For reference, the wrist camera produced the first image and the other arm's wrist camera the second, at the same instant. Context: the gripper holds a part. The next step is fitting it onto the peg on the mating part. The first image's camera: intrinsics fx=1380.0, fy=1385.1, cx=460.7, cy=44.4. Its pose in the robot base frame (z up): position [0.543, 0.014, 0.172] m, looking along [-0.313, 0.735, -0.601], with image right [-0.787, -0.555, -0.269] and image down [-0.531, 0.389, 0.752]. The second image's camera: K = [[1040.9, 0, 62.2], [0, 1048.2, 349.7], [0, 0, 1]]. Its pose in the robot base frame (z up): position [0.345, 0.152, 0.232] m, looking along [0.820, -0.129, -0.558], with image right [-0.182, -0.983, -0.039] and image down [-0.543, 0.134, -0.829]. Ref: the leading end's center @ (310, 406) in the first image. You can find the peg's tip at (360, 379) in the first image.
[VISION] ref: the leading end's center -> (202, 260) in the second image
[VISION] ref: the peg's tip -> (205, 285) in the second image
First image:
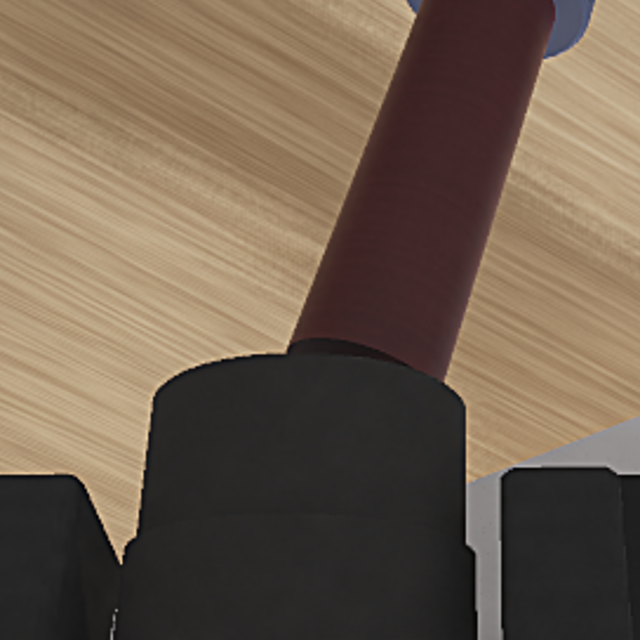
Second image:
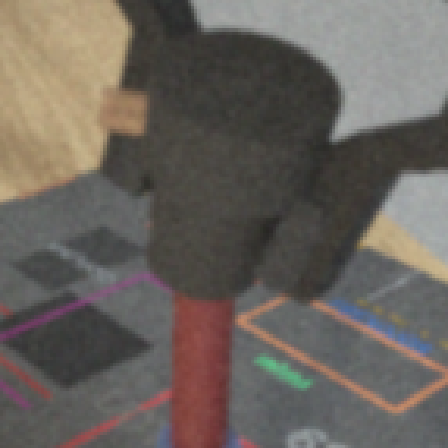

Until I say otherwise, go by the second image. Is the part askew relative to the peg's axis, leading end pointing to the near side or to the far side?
Far side
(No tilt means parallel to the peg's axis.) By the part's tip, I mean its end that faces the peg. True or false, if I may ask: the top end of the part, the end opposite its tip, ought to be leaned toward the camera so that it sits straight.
False
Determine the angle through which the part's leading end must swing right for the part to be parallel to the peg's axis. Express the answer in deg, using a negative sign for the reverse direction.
9
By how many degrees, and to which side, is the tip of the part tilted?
9° to the left
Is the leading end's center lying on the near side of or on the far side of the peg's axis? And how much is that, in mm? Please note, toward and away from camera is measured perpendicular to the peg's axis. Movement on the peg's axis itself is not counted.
Far side, 2.9 mm
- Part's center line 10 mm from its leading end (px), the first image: (302, 557)
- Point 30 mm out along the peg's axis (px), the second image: (211, 131)
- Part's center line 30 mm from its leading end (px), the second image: (236, 128)
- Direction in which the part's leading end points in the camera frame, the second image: [-0.09, 0.65, 0.75]
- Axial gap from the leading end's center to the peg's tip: 3.6 mm
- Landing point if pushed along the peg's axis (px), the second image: (201, 277)
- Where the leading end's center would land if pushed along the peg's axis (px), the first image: (328, 359)
